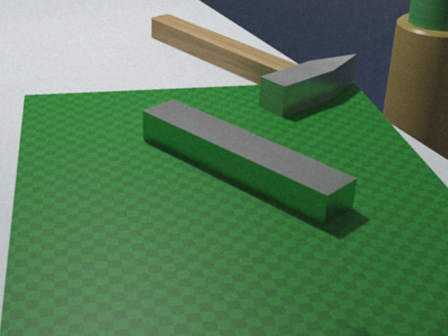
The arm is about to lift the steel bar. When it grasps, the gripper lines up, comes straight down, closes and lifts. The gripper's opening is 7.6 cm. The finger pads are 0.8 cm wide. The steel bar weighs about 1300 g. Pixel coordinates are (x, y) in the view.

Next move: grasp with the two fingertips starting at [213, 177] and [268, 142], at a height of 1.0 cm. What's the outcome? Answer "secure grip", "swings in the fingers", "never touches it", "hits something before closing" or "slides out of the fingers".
secure grip
